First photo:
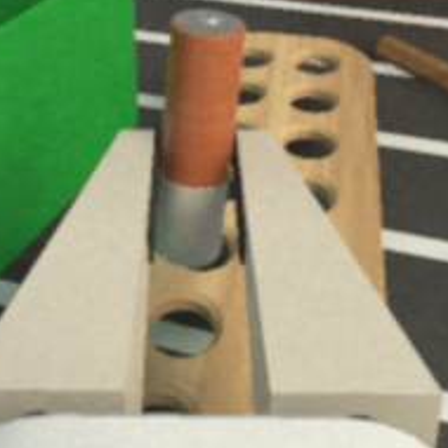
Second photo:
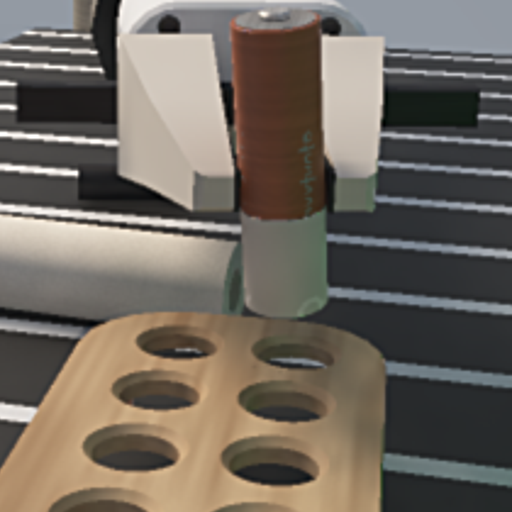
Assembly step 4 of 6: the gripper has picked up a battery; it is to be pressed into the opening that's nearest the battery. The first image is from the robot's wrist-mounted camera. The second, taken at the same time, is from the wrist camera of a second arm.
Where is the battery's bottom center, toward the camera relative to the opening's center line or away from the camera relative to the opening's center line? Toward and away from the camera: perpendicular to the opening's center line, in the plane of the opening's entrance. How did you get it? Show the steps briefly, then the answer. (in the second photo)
The second photo: bottom at (286, 300), opening at (286, 400)
The first photo: bottom at (186, 245), opening at (181, 322)
Let g be the gap along the axis, d the offset away from the second photo's camera, and s the offset to the right in the second photo
s ≈ -1.0 mm
In the second photo it looks 17.2 mm out along the axis: 0.91 g + 0.42 d = 17.2
In the first photo it looks 14.2 mm out along the axis: 0.66 g - 0.74 d + 0.12 s = 14.2
Solving: g = 19.7 mm, d = -1.8 mm
Final answer: Toward
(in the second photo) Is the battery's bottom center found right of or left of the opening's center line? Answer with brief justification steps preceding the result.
Bottom at (286, 300), opening at (286, 400)
Gap along the axis ≈ 19.8 mm
Pushed straight in, it lands at (281, 404)
Its miss has a component of 5.4 px left
Scale that way ≈ 5.6 px/mm
Offset = 5.4 / 5.6 = 1.0 mm
Final answer: Left
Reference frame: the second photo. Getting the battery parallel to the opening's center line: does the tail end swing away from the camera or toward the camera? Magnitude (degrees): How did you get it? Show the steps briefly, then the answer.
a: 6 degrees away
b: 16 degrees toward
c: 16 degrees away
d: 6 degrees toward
If it were straight, the battery would be seen about 69° from end-on
It's seen about 63° from end-on
Its tail end leans 69 - 63 = 6° toward the camera, so its bottom points away from the camera
Final answer: a
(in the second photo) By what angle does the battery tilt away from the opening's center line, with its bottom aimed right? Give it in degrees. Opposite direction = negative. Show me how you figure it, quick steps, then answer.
Bottom at (286, 300)
50 mm back along its center line: (275, 18)
If it were straight, that would be at (301, 10)
The difference has a component of 25.2 px left
At about 6.3 px/mm, that's 25.2 / 6.3 = 4.0 mm
Its tail end leans asin(4.0 / 50) = 5° that way, so its bottom points right
Final answer: +5
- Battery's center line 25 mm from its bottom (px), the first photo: (197, 138)
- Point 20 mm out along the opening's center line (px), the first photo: (180, 249)
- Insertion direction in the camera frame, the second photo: [-0.02, 0.94, 0.33]
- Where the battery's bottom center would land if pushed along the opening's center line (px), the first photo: (187, 316)
